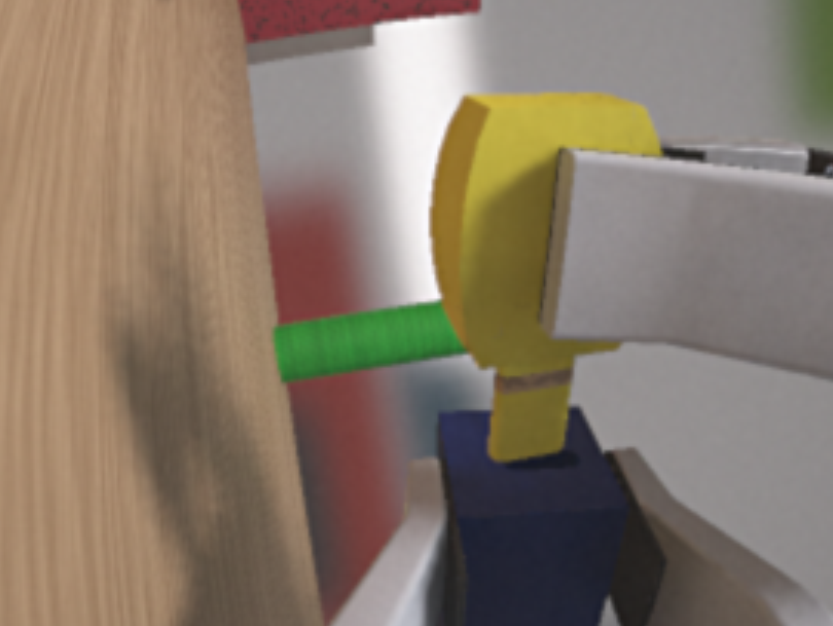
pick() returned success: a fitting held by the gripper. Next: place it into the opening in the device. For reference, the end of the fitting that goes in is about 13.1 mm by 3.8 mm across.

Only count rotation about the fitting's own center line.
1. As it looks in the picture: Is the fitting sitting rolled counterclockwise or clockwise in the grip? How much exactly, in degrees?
Counterclockwise, 7°
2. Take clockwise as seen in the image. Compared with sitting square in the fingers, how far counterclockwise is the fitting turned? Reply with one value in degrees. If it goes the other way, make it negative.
+7
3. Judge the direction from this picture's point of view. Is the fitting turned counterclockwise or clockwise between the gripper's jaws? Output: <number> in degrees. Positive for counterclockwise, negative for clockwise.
+7
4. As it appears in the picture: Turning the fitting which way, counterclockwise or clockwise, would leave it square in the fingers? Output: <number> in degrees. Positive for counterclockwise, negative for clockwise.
-7
